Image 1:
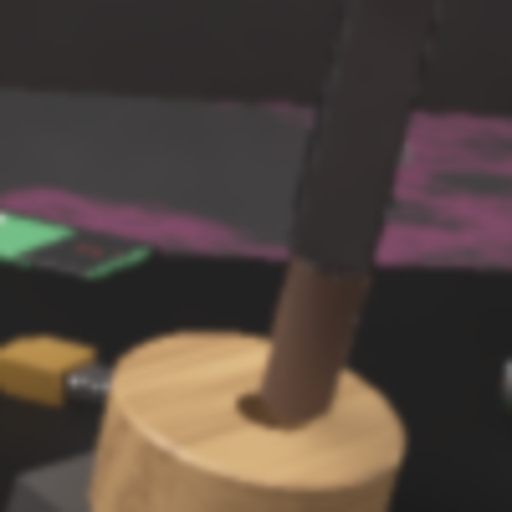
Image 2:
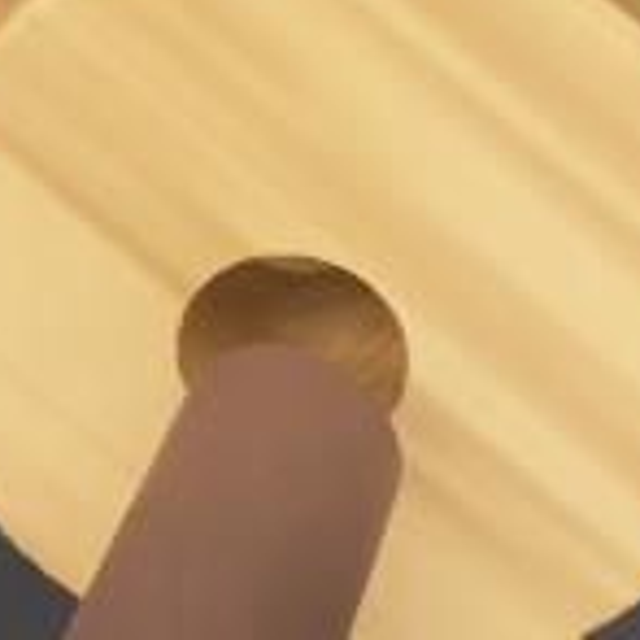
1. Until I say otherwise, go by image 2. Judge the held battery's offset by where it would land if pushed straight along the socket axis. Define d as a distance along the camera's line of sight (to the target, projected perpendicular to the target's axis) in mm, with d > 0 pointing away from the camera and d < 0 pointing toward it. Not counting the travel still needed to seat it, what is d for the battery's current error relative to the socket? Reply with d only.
3.5
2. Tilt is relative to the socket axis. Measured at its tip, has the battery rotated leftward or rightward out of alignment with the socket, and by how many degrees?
Rightward, 12°
